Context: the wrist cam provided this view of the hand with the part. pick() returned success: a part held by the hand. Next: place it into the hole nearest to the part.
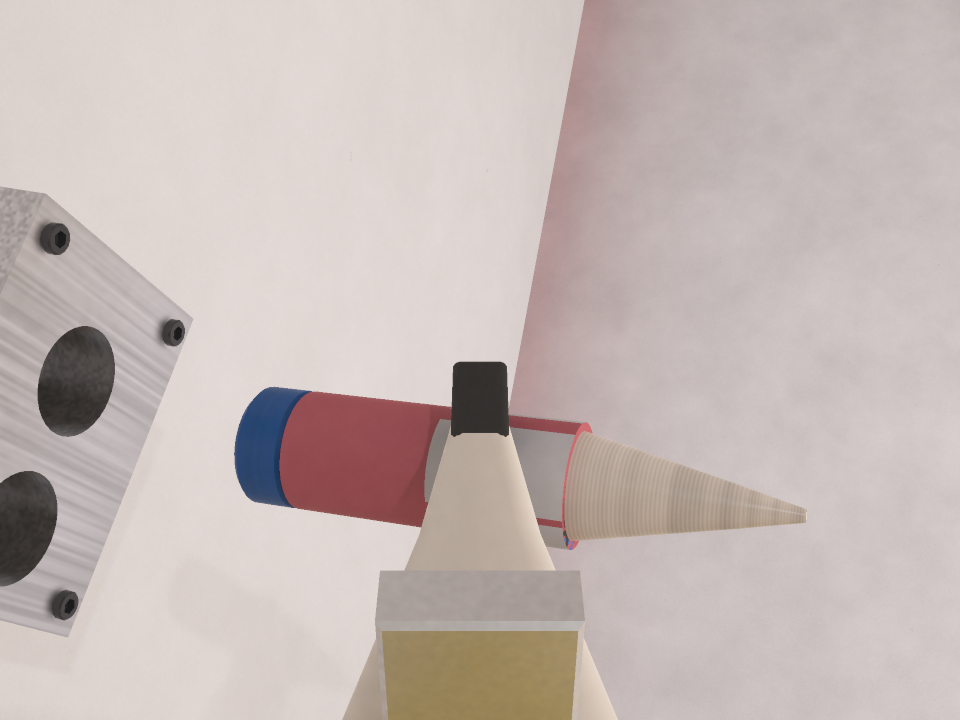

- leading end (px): [262, 443]
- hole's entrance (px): [78, 381]
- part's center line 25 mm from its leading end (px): [403, 462]
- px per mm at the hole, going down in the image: 5.6
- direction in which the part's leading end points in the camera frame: [-0.94, -0.09, 0.32]
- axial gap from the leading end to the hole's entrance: 42.3 mm
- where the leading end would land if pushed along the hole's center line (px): [53, 395]
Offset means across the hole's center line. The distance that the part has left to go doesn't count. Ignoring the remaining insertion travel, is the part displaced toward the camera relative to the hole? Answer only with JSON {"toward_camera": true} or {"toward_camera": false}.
{"toward_camera": true}
